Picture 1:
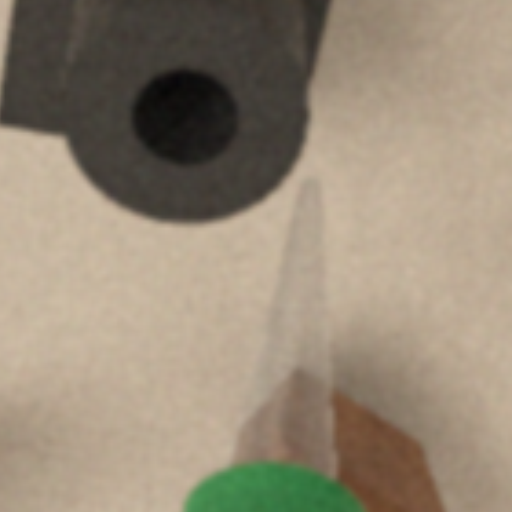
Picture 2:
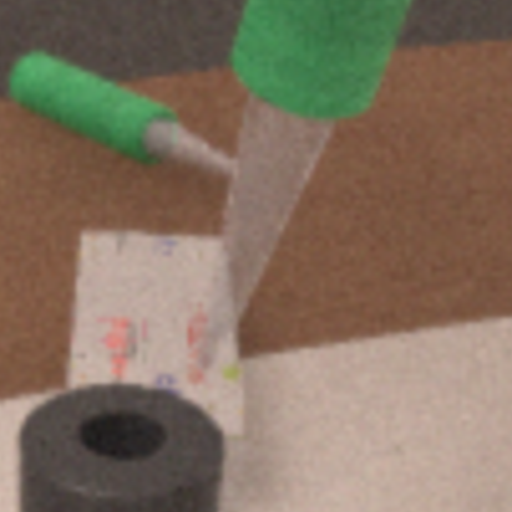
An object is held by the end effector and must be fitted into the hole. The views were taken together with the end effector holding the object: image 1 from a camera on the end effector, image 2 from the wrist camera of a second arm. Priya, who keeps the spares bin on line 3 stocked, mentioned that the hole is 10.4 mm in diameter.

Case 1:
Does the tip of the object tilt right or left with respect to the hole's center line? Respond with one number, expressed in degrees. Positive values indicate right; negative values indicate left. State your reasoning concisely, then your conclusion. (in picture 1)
Tip at (312, 184)
30 mm back along its center line: (286, 420)
If it were straight, that would be at (326, 357)
The difference has a component of 40.3 px left
At about 11.87 px/mm, that's 40.3 / 11.87 = 3.4 mm
Its tail end leans asin(3.4 / 30) = 7° that way, so its tip points right
Final answer: 7

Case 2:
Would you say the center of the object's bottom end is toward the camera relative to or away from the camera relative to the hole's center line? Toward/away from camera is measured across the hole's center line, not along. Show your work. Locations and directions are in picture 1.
Picture 1: tip at (312, 184), hole at (185, 117)
Picture 2: tip at (205, 364), hole at (122, 435)
Let g be the gap along the axis, d the offset away from picture 1's camera, and s the offset to the right in picture 1
s ≈ 12.0 mm
In picture 1 it looks 5.8 mm out along the axis: 0.44 g + 0.89 d - 0.07 s = 5.8
In picture 2 it looks 8.8 mm out along the axis: 0.84 g - 0.22 d + 0.49 s = 8.8
Solving: g = 4.8 mm, d = 5.1 mm
Final answer: Away

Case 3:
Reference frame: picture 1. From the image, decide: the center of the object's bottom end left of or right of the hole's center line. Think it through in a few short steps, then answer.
Tip at (312, 184), hole at (185, 117)
Gap along the axis ≈ 4.8 mm
Pushed straight in, it lands at (310, 161)
Its miss has a component of 123.5 px right
Scale that way ≈ 10.27 px/mm
Offset = 123.5 / 10.27 = 12.0 mm
Final answer: Right

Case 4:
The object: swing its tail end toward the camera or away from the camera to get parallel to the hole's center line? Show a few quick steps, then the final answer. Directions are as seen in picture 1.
Tip at (312, 184)
30 mm back along its center line: (286, 420)
If it were straight, that would be at (326, 357)
The difference has a component of 68.7 px away from the camera
At about 9.76 px/mm, that's 68.7 / 9.76 = 7.0 mm
Its tail end leans asin(7.0 / 30) = 13° that way, so its tip points toward the camera
Final answer: Toward
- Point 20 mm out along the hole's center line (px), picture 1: (181, 220)
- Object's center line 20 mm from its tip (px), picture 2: (249, 233)
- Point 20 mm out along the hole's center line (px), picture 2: (130, 279)
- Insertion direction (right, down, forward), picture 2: [-0.09, 0.79, 0.60]
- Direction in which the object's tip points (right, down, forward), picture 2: [-0.26, 0.64, 0.73]
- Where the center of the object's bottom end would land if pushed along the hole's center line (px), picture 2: (202, 399)

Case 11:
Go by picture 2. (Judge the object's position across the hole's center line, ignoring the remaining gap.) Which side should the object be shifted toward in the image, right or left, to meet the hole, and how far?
Left, 9.3 mm

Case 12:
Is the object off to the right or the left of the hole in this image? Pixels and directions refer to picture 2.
The right
